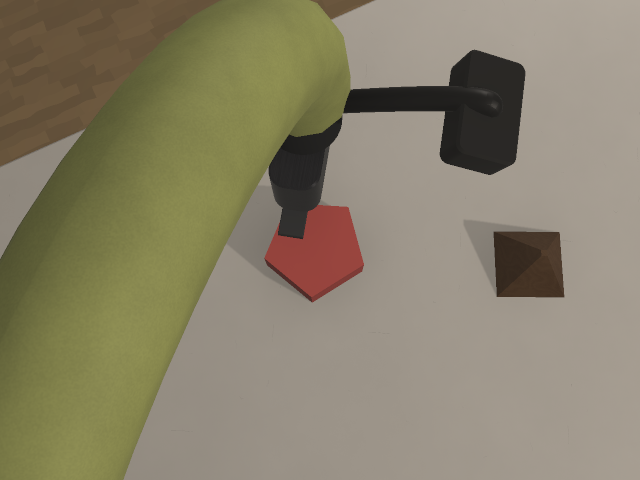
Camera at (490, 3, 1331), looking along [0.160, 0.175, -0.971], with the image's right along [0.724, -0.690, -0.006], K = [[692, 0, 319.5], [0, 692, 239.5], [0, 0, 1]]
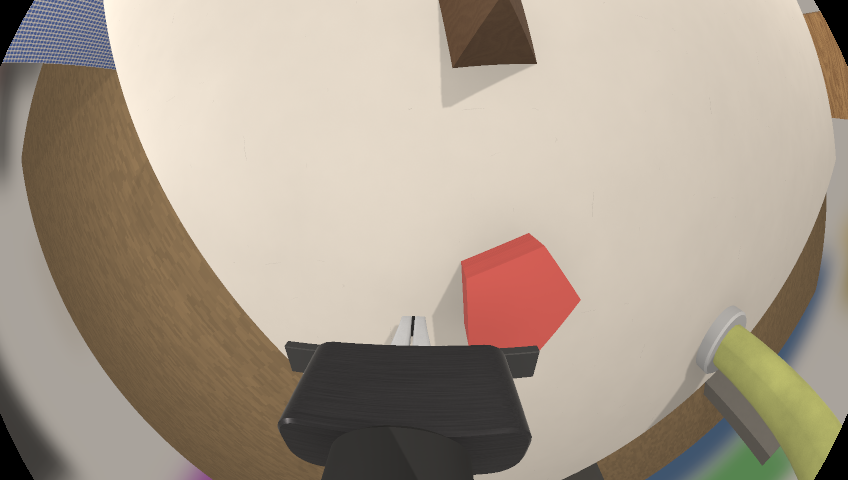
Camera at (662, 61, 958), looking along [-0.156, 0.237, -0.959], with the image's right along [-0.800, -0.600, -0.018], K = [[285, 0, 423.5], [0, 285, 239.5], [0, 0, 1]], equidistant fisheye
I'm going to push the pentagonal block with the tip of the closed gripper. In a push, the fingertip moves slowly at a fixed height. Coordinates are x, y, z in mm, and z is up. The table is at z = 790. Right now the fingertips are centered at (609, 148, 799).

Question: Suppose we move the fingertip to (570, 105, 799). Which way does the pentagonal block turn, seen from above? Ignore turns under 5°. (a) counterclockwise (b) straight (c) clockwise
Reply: a

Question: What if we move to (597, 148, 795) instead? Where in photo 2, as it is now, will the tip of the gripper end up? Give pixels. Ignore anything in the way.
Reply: (429, 326)

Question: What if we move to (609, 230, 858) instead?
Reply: (335, 444)

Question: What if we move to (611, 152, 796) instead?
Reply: (407, 319)

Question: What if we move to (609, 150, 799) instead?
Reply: (411, 321)

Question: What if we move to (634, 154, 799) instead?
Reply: (376, 305)
